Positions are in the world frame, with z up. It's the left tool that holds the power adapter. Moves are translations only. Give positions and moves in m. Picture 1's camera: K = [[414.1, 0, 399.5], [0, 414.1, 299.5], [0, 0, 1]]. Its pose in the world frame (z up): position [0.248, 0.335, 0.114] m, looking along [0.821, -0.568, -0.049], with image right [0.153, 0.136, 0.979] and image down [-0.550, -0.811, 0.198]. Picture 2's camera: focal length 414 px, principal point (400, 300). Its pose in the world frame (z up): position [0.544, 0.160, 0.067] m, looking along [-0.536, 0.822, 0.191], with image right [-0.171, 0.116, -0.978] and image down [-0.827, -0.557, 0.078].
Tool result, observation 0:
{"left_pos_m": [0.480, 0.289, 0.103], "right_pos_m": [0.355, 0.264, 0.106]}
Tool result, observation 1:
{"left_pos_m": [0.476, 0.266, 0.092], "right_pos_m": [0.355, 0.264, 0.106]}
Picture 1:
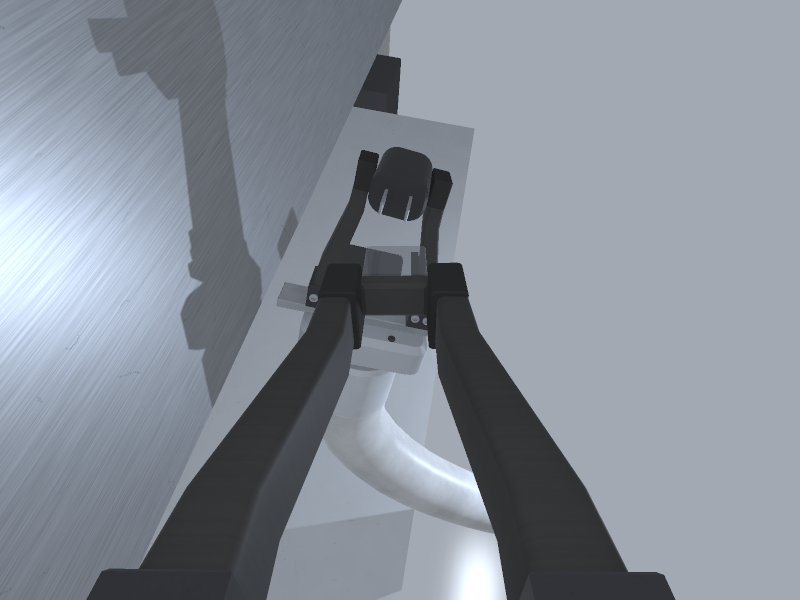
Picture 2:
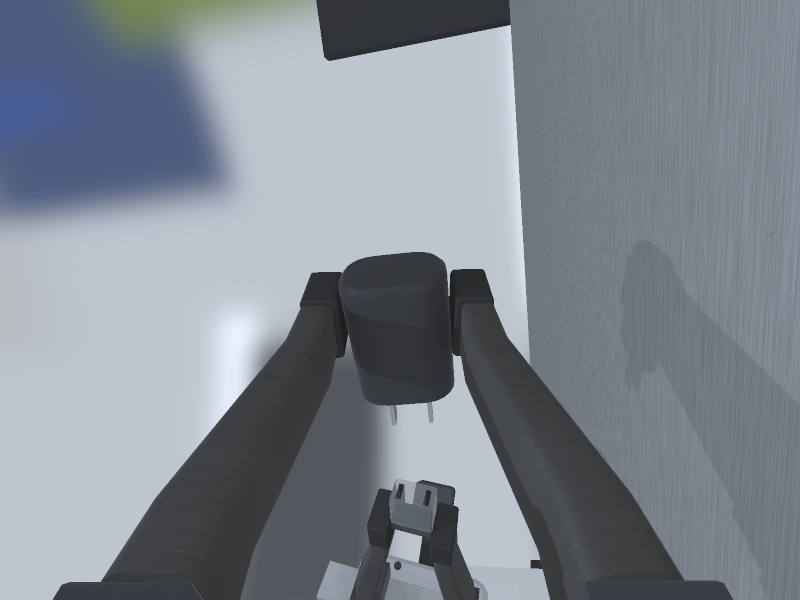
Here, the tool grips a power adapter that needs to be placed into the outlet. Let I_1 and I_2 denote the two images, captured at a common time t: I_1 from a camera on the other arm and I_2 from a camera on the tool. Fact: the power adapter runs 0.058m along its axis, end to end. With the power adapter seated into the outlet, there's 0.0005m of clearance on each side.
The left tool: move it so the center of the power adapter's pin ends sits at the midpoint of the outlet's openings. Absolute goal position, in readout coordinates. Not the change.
[0.415, 0.275, 0.102]
